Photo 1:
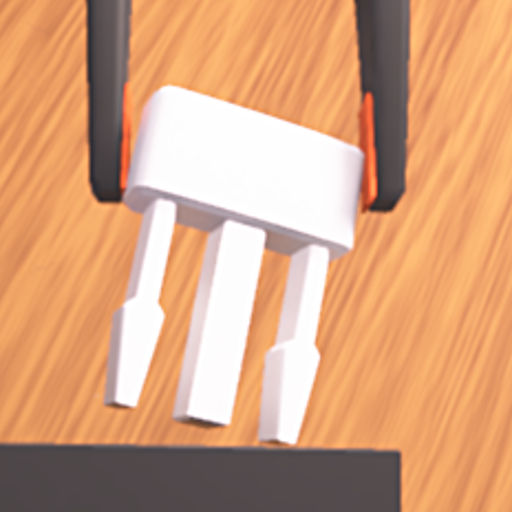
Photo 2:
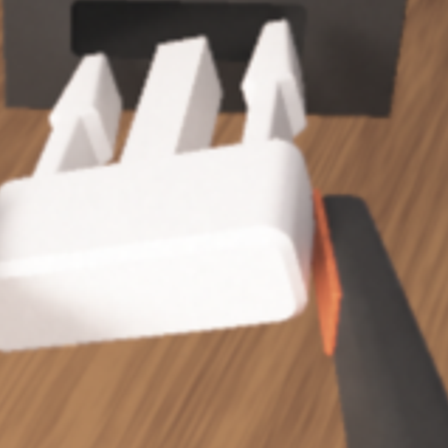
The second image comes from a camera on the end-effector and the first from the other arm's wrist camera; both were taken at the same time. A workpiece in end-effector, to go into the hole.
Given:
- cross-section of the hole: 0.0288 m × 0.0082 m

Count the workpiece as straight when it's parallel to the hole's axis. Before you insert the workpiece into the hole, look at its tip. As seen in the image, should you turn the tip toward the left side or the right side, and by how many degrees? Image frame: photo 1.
The right side, 10.0 degrees

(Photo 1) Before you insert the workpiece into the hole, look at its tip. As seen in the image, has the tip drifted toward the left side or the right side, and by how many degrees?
The left side, 10.0 degrees

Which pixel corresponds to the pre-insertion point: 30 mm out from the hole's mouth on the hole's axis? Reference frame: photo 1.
(204, 241)

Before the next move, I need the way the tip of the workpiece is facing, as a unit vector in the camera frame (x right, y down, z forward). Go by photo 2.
[0.16, -0.54, 0.83]

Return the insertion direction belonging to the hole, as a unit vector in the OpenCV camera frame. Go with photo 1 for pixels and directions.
[-0.02, 1.00, -0.05]

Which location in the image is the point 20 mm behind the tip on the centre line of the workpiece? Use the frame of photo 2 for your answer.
(166, 158)

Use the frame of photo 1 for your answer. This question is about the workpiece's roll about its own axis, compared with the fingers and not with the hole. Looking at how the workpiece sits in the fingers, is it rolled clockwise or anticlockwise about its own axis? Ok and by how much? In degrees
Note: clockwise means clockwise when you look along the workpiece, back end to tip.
16.4° anticlockwise

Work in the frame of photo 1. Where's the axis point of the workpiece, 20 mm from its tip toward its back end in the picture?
(226, 283)

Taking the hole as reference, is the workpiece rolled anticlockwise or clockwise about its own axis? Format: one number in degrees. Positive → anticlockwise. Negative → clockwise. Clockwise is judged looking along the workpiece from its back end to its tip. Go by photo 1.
18.4

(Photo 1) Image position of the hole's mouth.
(200, 460)

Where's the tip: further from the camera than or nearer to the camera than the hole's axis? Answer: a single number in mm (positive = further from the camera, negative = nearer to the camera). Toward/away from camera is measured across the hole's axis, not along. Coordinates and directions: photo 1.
2.3

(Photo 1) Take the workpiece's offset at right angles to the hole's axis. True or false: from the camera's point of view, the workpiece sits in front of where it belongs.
False

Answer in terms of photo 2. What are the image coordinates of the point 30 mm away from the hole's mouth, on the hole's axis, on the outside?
(199, 168)

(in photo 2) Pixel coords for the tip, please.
(191, 67)

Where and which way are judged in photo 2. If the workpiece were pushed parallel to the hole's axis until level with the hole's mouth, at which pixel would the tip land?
(189, 47)

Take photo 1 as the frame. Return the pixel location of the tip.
(199, 424)

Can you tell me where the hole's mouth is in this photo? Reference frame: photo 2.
(188, 30)

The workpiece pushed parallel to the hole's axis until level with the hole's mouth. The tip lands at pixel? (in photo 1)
(198, 461)

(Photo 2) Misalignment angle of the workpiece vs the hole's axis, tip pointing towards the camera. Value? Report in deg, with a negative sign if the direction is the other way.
-1.0
